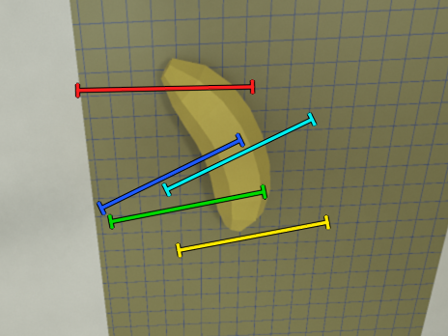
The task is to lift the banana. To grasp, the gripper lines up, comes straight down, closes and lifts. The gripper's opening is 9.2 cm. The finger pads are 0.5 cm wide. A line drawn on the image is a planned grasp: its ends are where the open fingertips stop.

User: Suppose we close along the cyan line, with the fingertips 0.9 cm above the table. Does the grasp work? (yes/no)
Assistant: yes
